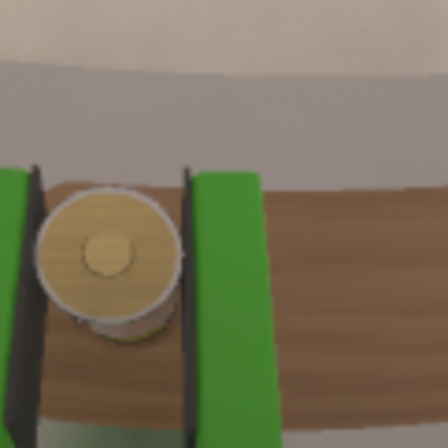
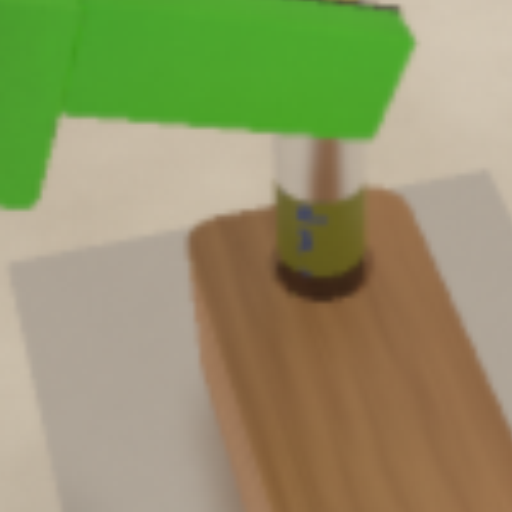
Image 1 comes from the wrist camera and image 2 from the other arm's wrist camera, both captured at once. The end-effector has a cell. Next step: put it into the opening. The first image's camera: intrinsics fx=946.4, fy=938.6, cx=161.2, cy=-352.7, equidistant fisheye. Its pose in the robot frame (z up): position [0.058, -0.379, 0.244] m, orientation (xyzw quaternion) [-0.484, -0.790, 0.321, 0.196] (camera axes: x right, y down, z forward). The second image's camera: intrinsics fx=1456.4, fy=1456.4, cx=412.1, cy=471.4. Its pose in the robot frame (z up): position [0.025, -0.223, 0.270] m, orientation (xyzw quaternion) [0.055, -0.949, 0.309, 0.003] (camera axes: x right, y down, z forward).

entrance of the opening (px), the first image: [127, 297]
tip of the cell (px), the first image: [126, 295]
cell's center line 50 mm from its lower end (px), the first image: [108, 254]
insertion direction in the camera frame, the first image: [0.00, 0.70, 0.72]
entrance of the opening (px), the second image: [321, 263]
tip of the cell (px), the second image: [321, 245]
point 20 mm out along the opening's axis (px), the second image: [320, 171]
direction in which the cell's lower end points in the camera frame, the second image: [-0.04, 0.59, 0.81]
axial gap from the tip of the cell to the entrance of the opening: 4 mm
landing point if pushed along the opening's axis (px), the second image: [321, 263]
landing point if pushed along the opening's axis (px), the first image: [127, 297]
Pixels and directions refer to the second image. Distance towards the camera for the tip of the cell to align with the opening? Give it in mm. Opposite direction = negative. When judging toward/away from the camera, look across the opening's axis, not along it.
0
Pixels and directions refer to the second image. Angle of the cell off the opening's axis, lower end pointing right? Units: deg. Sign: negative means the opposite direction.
0
